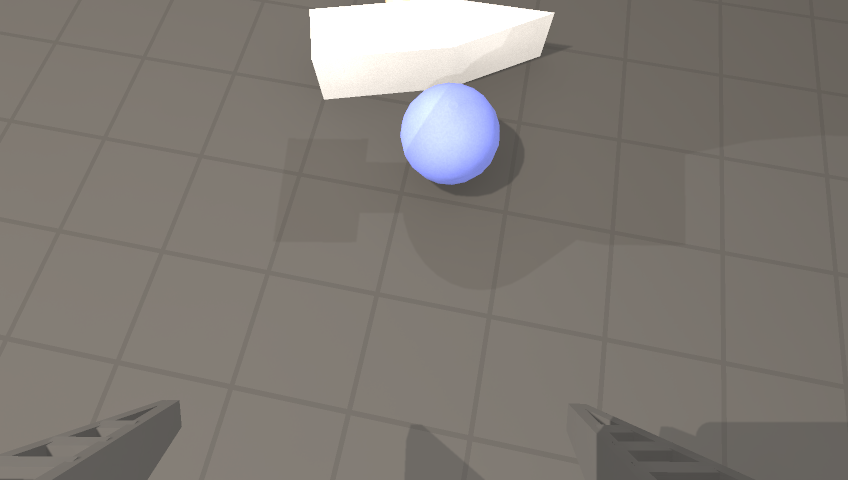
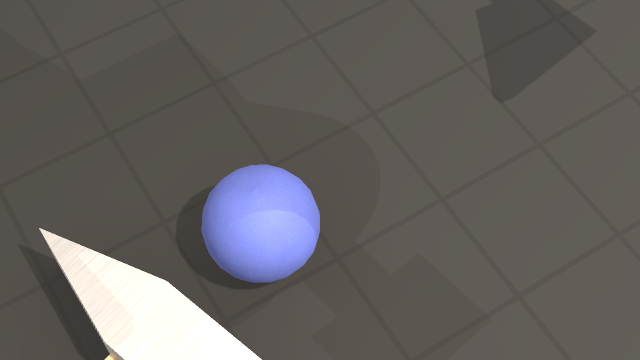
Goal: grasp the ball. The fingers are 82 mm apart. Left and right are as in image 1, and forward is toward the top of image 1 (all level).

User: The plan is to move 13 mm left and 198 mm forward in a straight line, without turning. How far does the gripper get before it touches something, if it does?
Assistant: All the way
